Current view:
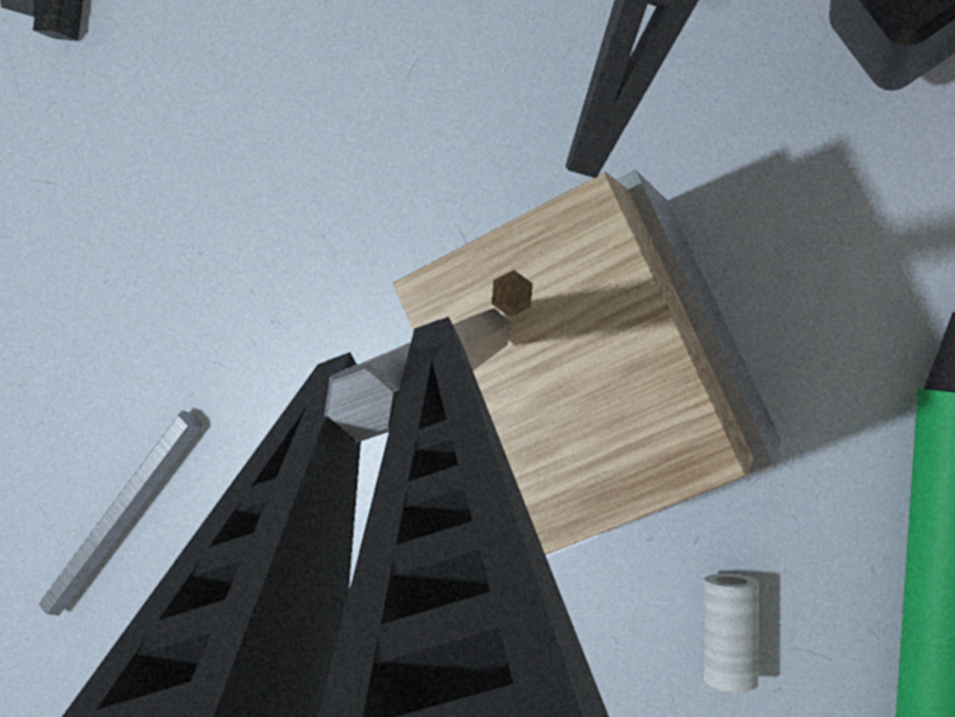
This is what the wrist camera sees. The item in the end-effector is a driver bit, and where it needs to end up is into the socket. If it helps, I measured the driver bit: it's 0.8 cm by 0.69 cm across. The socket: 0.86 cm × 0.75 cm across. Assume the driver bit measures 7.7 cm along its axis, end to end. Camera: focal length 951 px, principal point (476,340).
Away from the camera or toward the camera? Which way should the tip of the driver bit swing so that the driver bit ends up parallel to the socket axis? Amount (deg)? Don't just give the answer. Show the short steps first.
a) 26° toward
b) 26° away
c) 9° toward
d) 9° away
Tip at (490,329)
50 mm back along its center line: (425,367)
If it were straight, that would be at (365,329)
The difference has a component of 59.5 px toward the camera
At about 7.46 px/mm, that's 59.5 / 7.46 = 8.0 mm
Its tail end leans asin(8.0 / 50) = 9° that way, so its tip points away from the camera
=> c
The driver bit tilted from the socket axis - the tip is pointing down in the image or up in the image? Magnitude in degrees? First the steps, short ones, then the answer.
Tip at (490,329)
50 mm back along its center line: (425,367)
If it were straight, that would be at (365,329)
The difference has a component of 33.0 px down in the image
At about 8.11 px/mm, that's 33.0 / 8.11 = 4.1 mm
Its tail end leans asin(4.1 / 50) = 5° that way, so its tip points up in the image
=> Up, 5°
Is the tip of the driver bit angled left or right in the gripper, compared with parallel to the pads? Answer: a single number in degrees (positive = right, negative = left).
0
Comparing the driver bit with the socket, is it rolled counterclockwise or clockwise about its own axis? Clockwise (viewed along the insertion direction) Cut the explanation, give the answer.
Clockwise
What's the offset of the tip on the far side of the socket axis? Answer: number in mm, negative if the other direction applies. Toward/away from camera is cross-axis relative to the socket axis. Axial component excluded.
+1.7
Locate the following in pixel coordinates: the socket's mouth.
(511,293)
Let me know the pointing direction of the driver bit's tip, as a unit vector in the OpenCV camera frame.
[0.18, -0.10, 0.98]
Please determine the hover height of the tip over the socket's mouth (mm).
5.6 mm
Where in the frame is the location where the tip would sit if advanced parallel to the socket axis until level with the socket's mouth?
(500,329)
